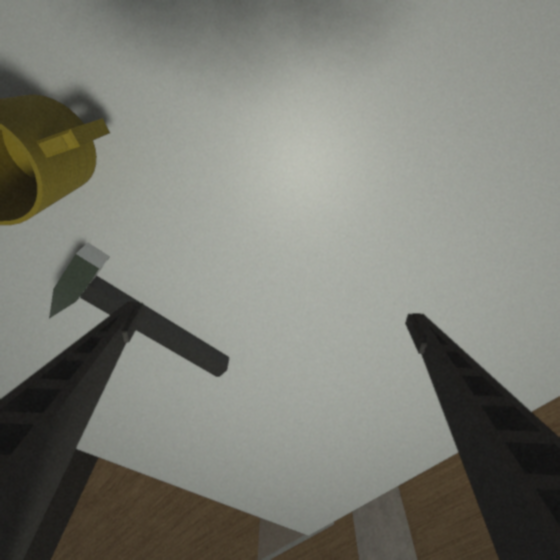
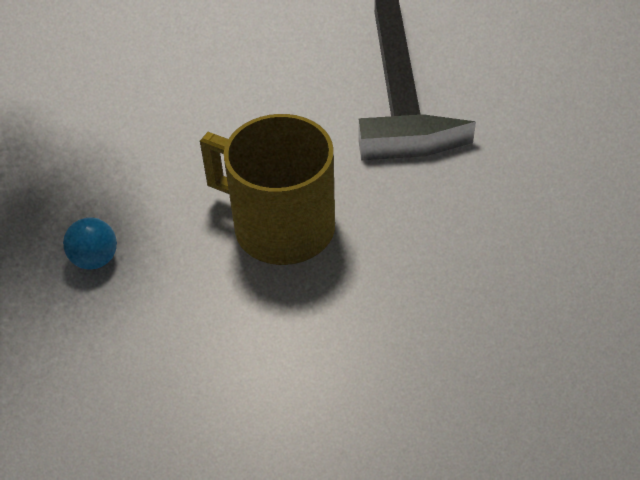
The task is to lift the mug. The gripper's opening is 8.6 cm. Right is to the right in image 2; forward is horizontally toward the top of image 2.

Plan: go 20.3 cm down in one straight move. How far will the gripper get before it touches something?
All the way
